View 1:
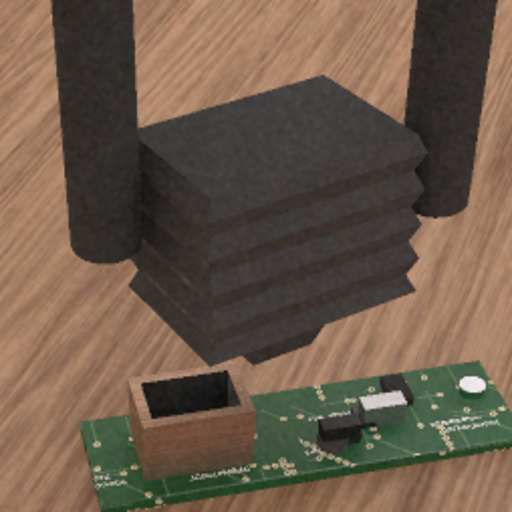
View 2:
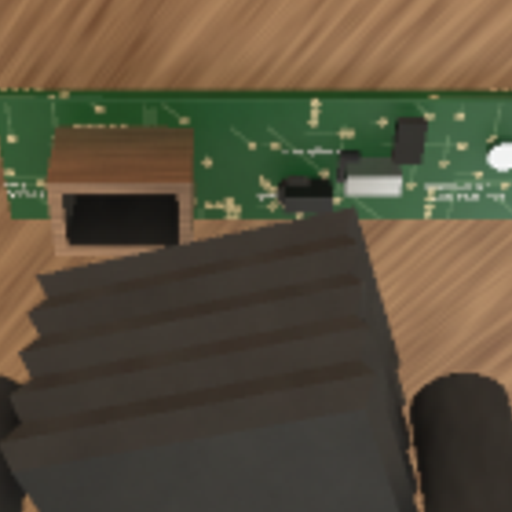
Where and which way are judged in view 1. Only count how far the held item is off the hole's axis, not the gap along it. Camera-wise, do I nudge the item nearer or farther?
nearer
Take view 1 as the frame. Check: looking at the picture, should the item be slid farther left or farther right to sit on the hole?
Farther left
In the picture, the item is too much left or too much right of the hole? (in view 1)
Too much right
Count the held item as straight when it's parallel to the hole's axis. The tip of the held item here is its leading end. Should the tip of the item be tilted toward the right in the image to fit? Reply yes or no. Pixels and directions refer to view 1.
no
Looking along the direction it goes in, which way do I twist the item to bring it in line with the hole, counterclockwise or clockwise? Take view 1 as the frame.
Twist it 17° clockwise.
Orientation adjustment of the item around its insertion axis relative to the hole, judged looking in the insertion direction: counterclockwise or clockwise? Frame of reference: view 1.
clockwise
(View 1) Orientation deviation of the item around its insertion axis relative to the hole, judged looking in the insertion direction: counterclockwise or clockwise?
counterclockwise
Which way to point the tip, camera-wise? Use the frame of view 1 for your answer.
Away from the camera.
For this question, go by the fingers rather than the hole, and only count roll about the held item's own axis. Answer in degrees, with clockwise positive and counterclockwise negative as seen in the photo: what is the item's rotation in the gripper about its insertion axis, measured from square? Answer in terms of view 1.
-17°
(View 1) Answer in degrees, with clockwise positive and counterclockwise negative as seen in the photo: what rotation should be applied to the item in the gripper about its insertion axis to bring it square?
+17°
